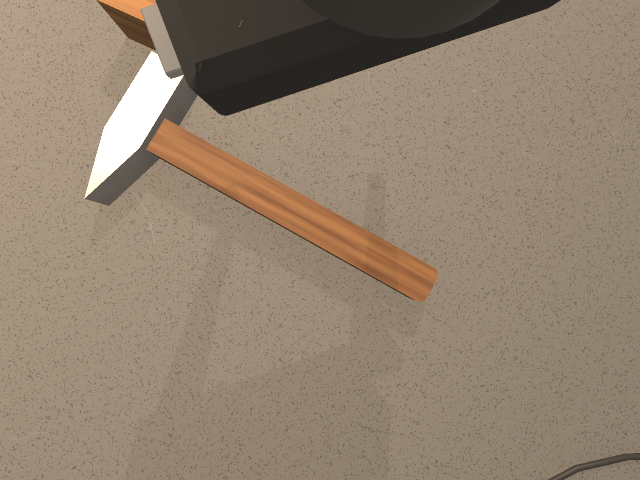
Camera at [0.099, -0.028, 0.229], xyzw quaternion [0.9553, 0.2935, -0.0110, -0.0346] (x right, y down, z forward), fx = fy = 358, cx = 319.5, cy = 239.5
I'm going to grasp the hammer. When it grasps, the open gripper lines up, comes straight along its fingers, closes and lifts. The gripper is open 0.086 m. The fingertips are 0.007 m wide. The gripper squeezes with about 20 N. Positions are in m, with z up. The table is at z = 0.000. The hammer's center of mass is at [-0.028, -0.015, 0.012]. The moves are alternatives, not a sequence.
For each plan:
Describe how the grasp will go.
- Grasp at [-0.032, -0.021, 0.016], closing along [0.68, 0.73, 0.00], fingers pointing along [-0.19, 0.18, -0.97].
It slips out of the fingers as they lift.
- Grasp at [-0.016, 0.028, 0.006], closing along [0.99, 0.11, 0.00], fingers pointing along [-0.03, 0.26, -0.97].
It slips out of the fingers as they lift.
